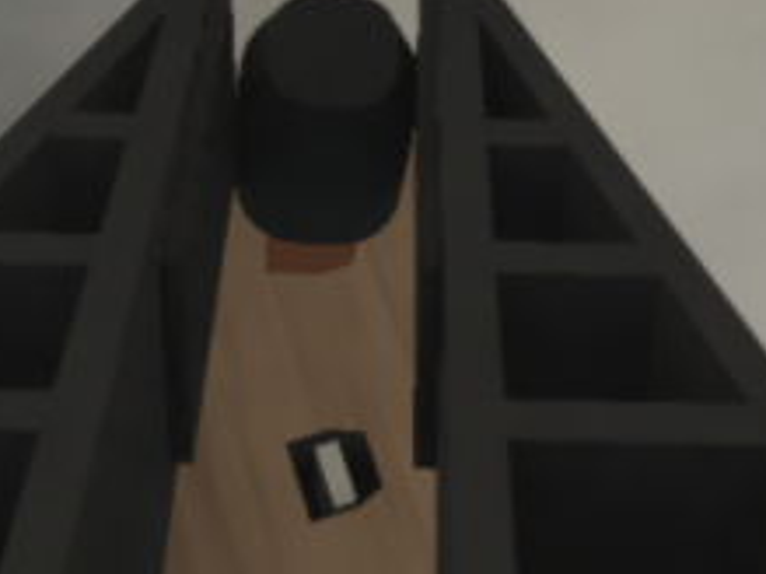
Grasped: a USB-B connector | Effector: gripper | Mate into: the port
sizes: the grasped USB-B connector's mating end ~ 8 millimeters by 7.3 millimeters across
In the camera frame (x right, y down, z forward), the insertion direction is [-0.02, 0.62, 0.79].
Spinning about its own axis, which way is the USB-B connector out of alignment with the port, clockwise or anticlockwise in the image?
It's out clockwise.

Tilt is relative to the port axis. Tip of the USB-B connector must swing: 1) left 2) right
2

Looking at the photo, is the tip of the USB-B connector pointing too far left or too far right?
It's pointing too far left.

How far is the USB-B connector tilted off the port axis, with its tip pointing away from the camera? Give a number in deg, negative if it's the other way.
6

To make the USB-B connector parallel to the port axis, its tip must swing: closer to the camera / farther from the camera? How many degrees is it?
6° closer

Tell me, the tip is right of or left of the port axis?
Left

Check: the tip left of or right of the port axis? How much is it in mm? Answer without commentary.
2.3 mm left

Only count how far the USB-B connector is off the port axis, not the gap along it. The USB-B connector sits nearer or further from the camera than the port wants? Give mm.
Further, 4.1 mm.
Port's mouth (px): (335, 470)
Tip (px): (311, 230)
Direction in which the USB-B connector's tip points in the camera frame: [-0.07, 0.53, 0.84]
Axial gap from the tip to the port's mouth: 41.2 mm
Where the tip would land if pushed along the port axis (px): (313, 431)
